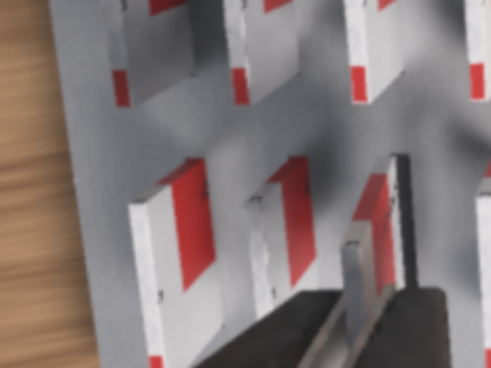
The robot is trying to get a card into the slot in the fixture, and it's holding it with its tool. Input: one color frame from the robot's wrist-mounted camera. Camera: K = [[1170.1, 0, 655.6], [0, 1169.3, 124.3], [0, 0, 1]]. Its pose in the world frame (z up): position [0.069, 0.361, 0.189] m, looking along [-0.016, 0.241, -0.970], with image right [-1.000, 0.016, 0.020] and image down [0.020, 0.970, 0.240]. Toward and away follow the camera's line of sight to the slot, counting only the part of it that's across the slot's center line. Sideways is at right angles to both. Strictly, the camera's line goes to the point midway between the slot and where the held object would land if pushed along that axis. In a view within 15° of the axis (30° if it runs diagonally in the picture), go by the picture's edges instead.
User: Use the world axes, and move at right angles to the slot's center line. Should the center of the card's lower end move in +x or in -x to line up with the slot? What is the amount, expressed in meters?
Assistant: 0.000 m

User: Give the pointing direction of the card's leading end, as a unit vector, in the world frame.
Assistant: [0.09, -0.02, -1.00]

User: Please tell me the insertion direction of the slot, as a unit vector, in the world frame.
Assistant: [0.00, 0.00, -1.00]

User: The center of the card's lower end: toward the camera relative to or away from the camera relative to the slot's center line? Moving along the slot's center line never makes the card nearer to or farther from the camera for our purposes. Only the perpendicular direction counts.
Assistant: Toward

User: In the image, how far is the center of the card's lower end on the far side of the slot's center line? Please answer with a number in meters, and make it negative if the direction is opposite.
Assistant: -0.002

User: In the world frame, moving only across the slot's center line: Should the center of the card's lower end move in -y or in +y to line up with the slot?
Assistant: +y

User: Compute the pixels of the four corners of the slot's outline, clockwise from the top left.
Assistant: (389, 153), (409, 153), (421, 323), (401, 324)

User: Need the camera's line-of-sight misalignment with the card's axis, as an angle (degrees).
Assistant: 22

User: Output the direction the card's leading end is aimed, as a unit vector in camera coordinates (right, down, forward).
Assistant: [-0.11, -0.26, 0.96]

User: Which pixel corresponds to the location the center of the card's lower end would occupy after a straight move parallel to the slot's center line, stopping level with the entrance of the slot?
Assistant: (406, 222)
